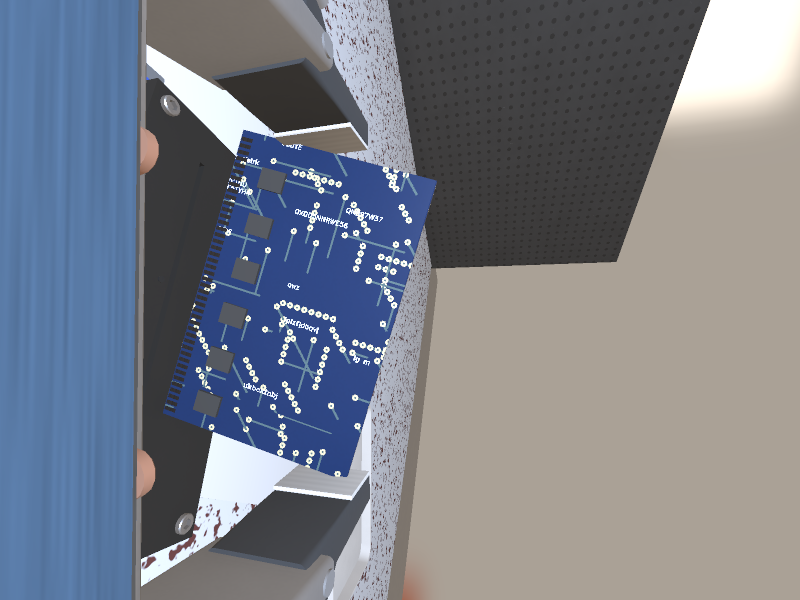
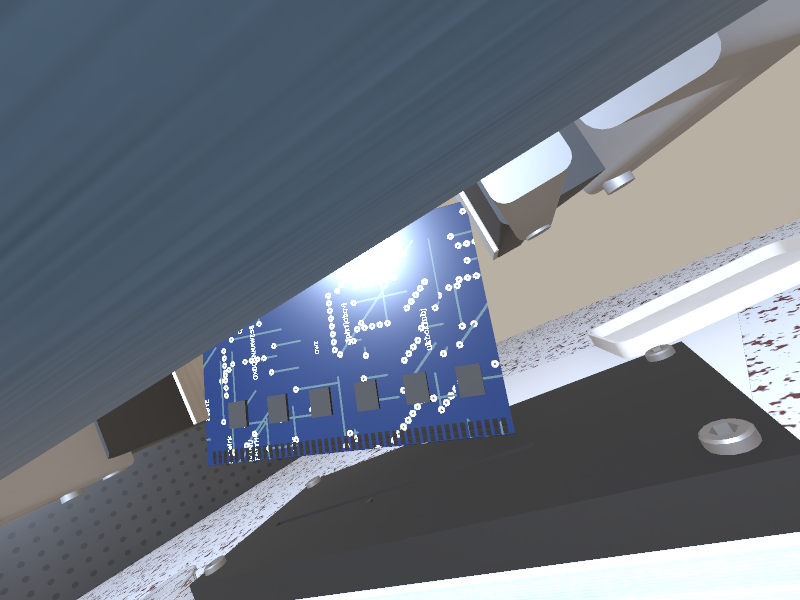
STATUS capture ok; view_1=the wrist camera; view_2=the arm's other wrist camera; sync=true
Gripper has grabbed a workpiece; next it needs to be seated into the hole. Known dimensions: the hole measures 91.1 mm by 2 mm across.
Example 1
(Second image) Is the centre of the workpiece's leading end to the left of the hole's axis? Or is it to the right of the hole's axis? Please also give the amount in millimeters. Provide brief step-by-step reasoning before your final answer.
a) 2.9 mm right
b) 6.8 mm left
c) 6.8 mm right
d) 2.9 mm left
Leading end at (344, 451), hole at (377, 493)
Gap along the axis ≈ 13.8 mm
Pushed straight in, it lands at (367, 499)
Its miss has a component of 11.6 px to the left
Scale that way ≈ 3.95 px/mm
Offset = 11.6 / 3.95 = 2.9 mm
Final answer: d

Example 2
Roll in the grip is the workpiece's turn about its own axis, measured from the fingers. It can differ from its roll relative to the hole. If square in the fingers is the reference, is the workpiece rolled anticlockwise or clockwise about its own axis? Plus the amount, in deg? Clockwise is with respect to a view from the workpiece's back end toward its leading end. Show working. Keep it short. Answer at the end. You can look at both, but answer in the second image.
Across its leading end, its midline runs from (216, 464) to (505, 434)
Square in the fingers, that would run from (218, 463) to (505, 435)
So it's rolled about 1° anticlockwise
Final answer: anticlockwise, 1 deg

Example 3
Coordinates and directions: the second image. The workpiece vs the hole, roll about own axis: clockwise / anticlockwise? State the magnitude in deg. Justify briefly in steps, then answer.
Across its leading end, its midline runs from (216, 464) to (505, 434)
Matched to the hole, that would run from (247, 453) to (498, 447)
So it's rolled about 16° anticlockwise
Final answer: anticlockwise, 16 deg

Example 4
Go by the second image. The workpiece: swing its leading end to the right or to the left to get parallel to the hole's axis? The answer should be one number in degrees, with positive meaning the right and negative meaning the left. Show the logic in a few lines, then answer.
Leading end at (344, 451)
30 mm back along its center line: (331, 342)
If it were straight, that would be at (296, 353)
The difference has a component of 35.3 px to the right
At about 3.61 px/mm, that's 35.3 / 3.61 = 9.8 mm
Its back end leans asin(9.8 / 30) = 19° that way, so its leading end points to the left
Final answer: 19
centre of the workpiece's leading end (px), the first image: (203, 273)
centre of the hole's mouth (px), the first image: (170, 283)
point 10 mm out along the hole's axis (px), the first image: (196, 282)
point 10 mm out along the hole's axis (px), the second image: (360, 458)
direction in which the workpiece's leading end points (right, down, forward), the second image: [0.16, 0.97, -0.19]
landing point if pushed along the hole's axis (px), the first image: (167, 274)
